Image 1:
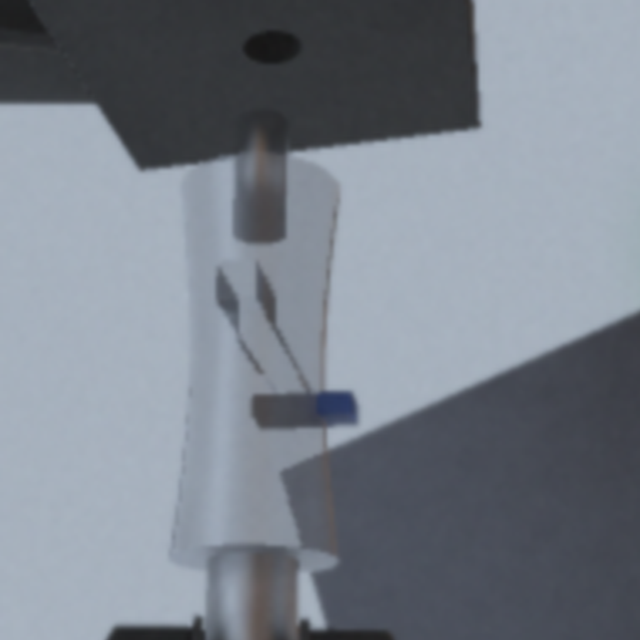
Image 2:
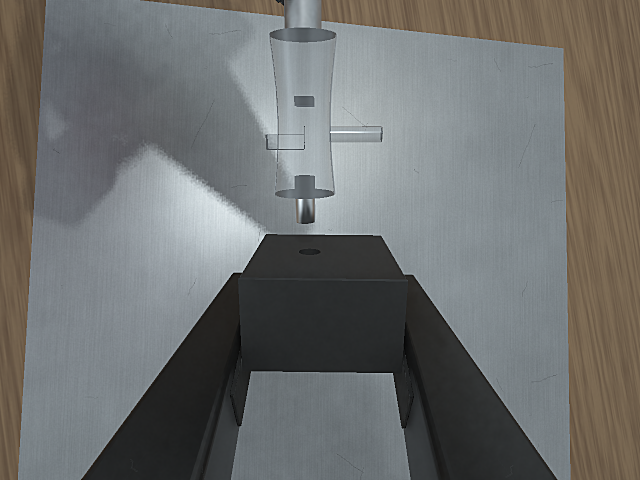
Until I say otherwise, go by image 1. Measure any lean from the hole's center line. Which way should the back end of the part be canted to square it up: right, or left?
It should be canted right.
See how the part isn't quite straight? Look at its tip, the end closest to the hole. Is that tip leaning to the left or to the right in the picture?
Right
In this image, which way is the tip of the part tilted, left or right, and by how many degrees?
Right, 2.1 degrees
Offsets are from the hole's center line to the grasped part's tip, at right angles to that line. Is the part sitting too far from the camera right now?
No
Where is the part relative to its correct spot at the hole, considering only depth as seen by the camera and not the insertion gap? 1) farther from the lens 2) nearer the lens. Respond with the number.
2
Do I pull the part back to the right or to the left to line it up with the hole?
right
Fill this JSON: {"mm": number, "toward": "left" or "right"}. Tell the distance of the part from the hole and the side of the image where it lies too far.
{"mm": 1, "toward": "left"}
